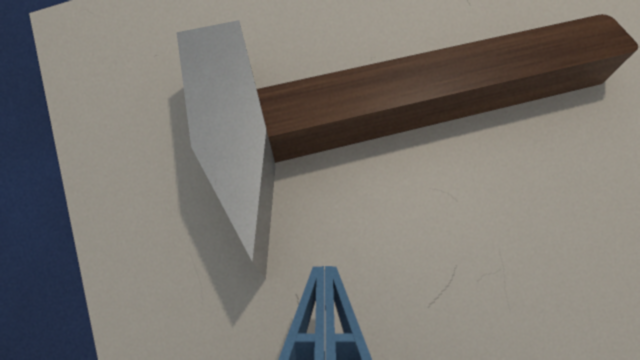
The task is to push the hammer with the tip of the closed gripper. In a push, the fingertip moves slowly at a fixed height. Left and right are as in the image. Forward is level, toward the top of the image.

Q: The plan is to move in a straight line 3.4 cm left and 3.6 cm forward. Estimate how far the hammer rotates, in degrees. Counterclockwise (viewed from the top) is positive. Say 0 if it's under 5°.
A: -22
